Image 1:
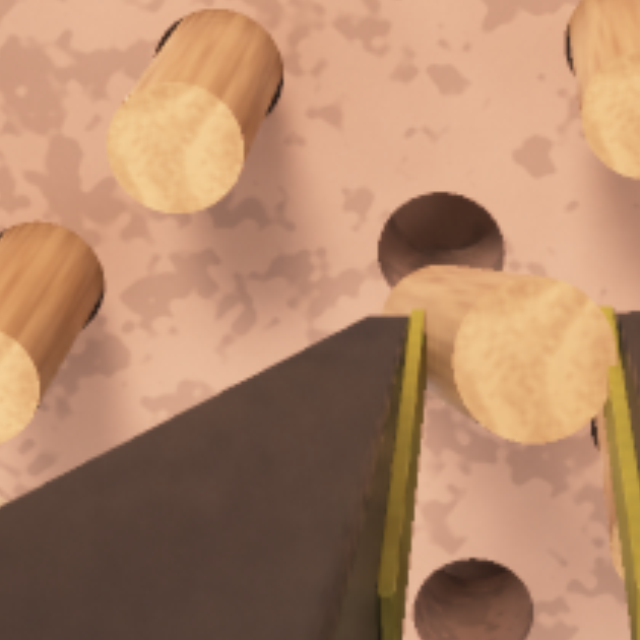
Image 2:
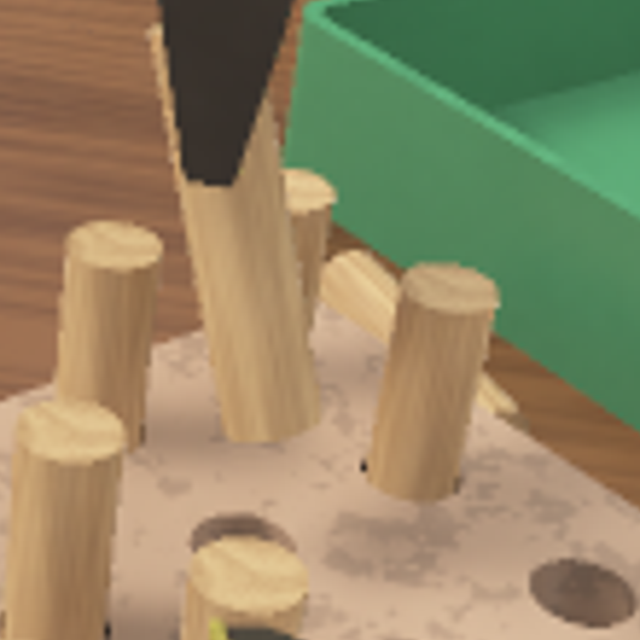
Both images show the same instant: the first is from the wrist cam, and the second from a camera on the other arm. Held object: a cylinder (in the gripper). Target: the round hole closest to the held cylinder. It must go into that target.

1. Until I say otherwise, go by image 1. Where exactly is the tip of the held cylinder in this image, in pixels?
x=442, y=327
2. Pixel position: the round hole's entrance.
x=441, y=252
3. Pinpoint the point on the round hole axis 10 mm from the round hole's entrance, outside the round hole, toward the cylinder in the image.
x=437, y=298
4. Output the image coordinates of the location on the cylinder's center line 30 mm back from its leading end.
x=517, y=353
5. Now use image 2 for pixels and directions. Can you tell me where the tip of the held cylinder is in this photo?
x=273, y=422
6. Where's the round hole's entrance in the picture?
x=243, y=546
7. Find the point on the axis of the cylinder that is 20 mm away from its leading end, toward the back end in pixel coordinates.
x=234, y=202
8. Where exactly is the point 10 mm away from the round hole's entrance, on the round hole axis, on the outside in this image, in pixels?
x=256, y=456
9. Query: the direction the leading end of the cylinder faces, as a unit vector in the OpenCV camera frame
[0.20, 0.91, 0.37]
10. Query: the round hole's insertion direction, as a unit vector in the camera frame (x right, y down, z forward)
[-0.07, 0.81, 0.58]
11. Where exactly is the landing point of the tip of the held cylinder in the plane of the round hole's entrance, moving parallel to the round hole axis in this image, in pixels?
x=254, y=545
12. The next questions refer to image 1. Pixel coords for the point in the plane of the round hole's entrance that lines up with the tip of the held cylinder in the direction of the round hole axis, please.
x=447, y=264
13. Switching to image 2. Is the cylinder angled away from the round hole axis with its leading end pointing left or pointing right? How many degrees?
Right, 17 degrees
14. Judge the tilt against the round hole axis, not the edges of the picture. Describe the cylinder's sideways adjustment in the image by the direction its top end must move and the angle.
Right, 17°
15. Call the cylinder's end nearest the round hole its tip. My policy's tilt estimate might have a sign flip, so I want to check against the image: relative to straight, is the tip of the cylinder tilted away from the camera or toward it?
The tip is tilted toward the camera.
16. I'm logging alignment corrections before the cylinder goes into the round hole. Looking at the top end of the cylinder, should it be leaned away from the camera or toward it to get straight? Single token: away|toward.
toward
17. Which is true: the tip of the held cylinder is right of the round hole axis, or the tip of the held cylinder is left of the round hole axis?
Right
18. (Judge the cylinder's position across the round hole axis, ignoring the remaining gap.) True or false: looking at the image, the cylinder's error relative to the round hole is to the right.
True
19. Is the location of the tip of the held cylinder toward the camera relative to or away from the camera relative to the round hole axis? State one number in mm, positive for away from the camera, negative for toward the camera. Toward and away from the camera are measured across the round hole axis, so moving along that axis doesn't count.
0.4
